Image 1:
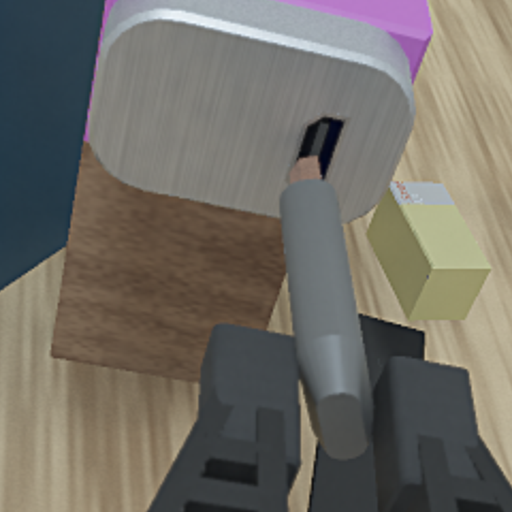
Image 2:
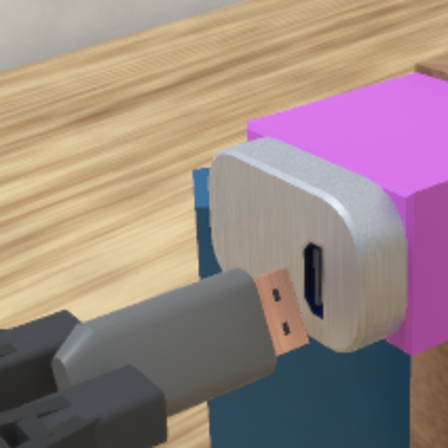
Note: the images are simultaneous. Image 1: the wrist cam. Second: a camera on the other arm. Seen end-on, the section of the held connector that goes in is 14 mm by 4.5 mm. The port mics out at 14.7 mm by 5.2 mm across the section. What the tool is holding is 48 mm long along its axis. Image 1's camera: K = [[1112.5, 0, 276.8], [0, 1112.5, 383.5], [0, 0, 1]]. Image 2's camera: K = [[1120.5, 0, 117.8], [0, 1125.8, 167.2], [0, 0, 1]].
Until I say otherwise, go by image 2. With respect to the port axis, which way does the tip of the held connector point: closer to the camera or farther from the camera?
Farther

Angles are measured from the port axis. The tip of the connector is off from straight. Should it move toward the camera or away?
toward

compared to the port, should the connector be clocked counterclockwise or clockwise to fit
clockwise

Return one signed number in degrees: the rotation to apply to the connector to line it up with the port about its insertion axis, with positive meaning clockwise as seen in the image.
25

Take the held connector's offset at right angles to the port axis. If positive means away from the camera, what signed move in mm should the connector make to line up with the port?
-2.0 mm

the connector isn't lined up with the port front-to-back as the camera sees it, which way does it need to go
forward, toward the camera

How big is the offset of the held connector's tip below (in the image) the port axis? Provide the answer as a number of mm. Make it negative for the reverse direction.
3.0

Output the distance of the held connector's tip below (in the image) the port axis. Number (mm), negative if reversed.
3.0
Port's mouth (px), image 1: (314, 157)
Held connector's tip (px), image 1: (309, 195)
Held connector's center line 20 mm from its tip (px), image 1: (321, 280)
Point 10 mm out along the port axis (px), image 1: (316, 196)
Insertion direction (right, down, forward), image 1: [0.00, -0.72, 0.69]
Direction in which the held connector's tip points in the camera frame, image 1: [-0.06, -0.71, 0.70]
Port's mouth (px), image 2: (313, 279)
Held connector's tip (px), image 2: (291, 305)
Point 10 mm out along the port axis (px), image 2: (269, 295)
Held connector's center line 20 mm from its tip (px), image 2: (204, 339)
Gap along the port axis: 5.1 mm
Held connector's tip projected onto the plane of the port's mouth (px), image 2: (313, 296)
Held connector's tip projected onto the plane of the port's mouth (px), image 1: (308, 175)

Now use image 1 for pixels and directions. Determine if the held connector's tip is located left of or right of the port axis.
Left

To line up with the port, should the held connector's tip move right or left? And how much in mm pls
1.0 mm right
